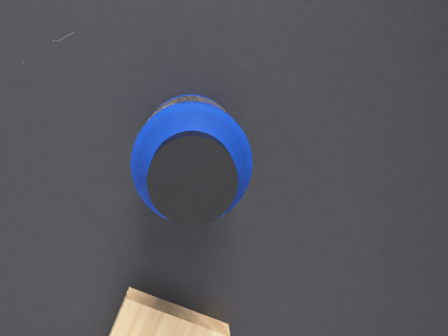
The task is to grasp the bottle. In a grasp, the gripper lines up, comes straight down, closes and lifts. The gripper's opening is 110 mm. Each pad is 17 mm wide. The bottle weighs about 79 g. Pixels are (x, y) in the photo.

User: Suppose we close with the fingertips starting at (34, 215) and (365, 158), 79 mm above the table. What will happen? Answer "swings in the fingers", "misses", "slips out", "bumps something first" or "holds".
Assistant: holds
